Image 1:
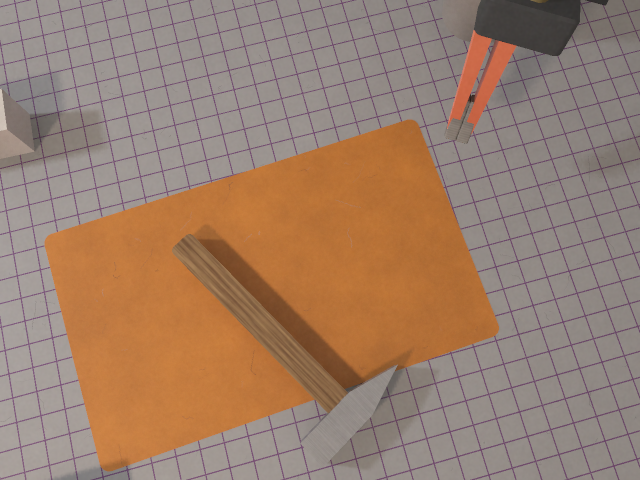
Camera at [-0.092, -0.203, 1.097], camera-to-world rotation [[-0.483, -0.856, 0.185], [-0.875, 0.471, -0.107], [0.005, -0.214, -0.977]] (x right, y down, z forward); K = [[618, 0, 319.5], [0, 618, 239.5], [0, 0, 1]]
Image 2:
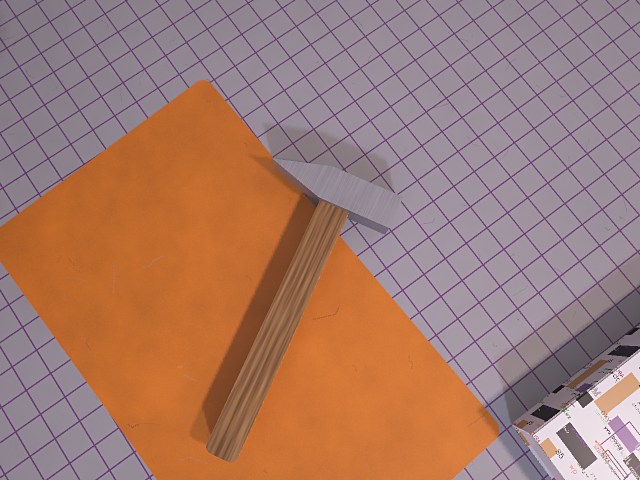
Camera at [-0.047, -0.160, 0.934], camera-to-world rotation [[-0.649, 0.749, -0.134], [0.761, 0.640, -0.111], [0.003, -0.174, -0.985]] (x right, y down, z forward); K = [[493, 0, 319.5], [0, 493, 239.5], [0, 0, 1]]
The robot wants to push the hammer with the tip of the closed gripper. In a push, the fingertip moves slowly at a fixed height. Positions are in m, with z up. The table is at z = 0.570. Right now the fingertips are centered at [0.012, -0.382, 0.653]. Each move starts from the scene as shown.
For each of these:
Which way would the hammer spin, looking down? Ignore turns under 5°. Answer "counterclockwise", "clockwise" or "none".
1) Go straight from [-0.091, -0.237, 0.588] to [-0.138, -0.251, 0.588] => clockwise
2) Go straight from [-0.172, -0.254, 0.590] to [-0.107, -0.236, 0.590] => counterclockwise
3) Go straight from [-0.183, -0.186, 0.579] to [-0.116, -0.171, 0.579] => clockwise
